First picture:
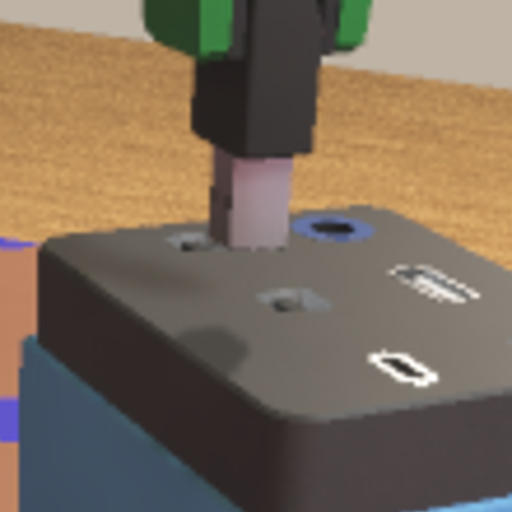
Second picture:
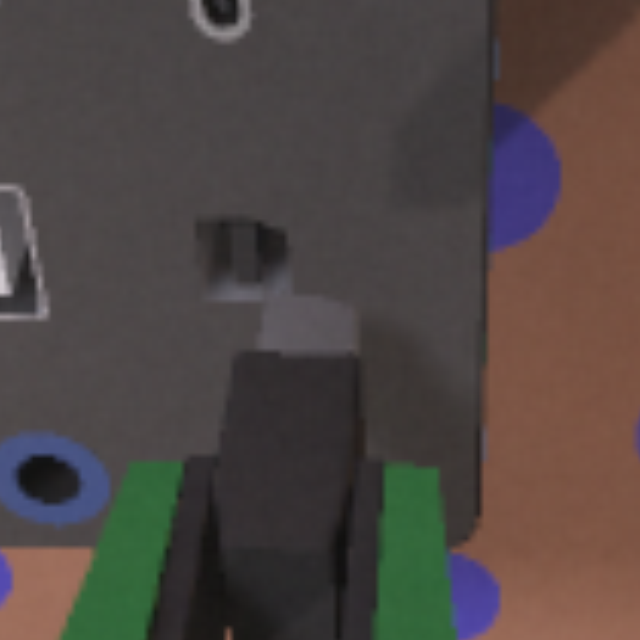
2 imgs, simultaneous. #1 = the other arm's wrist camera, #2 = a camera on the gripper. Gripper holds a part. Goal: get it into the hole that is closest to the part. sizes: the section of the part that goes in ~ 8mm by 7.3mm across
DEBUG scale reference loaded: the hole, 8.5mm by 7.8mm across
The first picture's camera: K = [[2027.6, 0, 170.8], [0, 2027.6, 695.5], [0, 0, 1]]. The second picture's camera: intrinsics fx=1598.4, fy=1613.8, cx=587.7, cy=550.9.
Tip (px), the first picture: (244, 242)
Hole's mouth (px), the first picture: (293, 300)
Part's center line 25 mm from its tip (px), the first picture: (257, 32)
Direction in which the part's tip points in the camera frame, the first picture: [-0.04, 0.87, 0.49]
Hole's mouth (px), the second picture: (244, 260)
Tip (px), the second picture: (313, 332)
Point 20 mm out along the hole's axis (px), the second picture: (218, 403)
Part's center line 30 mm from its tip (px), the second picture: (284, 580)
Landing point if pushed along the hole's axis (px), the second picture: (318, 283)
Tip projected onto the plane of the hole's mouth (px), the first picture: (240, 300)
